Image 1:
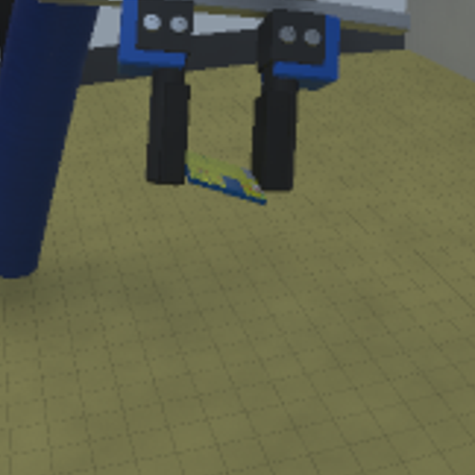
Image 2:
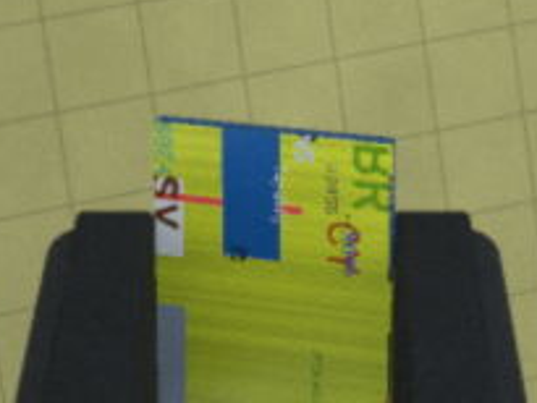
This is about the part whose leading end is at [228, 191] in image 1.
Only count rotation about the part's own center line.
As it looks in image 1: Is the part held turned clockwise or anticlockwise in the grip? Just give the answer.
Clockwise

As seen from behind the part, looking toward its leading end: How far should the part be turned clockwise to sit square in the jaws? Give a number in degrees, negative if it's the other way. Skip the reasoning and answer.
+14

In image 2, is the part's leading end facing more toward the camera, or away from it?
Toward

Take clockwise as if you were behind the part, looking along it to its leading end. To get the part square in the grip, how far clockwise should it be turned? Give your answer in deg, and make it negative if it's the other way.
+14

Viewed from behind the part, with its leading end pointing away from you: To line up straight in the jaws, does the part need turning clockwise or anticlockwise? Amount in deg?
Clockwise, 14 degrees
